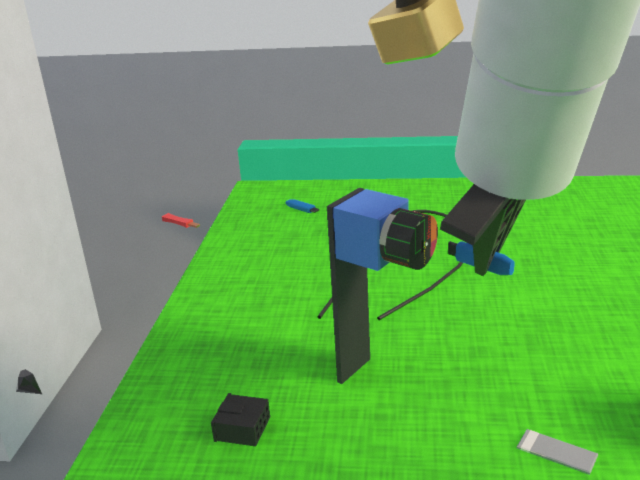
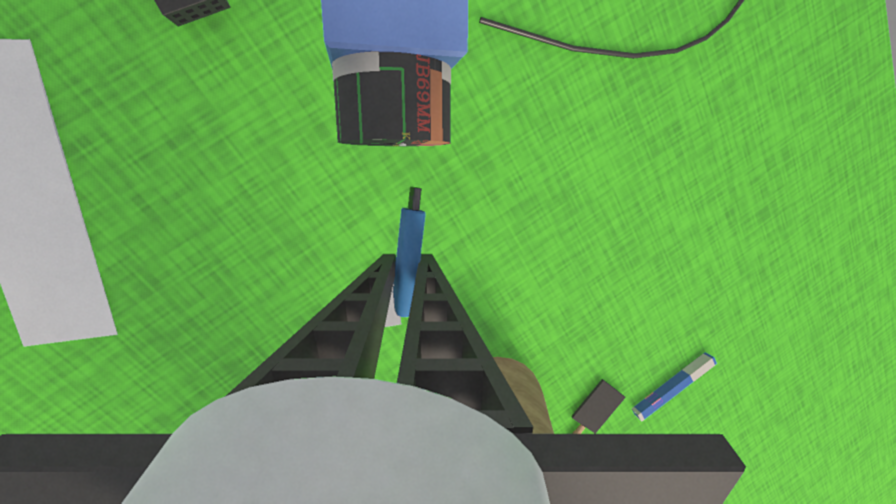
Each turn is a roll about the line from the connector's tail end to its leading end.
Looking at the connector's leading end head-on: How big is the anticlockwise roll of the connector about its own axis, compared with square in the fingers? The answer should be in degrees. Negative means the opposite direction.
18
